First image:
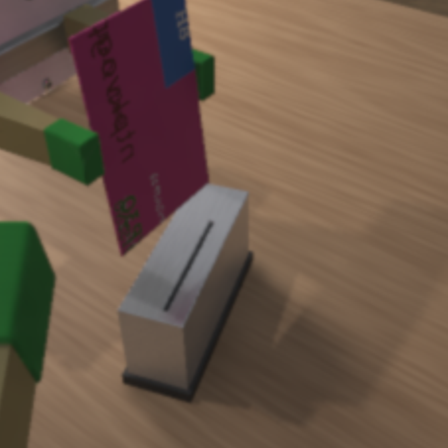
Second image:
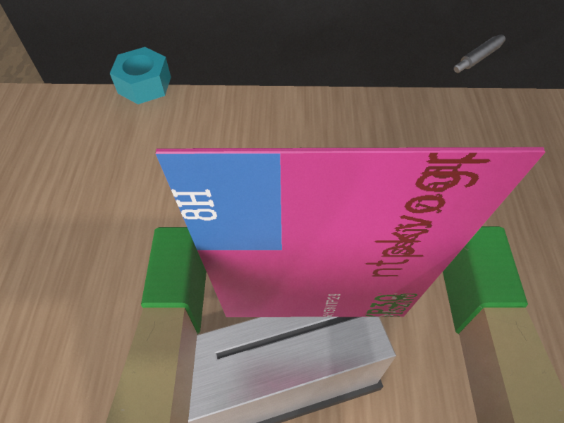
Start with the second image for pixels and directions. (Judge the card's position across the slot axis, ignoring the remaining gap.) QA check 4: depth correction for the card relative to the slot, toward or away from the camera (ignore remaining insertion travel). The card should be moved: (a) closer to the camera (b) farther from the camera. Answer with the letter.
b
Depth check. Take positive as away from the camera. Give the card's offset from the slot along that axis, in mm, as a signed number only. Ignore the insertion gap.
-3.2
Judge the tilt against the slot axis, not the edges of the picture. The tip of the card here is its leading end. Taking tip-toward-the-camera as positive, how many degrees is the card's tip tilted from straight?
-6 degrees
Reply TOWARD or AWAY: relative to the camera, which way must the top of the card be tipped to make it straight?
AWAY
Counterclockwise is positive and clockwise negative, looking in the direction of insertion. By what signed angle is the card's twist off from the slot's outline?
-17°
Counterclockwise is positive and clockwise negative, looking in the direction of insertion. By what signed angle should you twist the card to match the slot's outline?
+17°
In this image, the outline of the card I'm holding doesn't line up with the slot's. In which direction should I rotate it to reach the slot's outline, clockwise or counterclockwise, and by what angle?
Counterclockwise, 17°.
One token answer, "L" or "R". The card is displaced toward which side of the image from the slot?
R
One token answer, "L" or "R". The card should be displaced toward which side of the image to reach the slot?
L
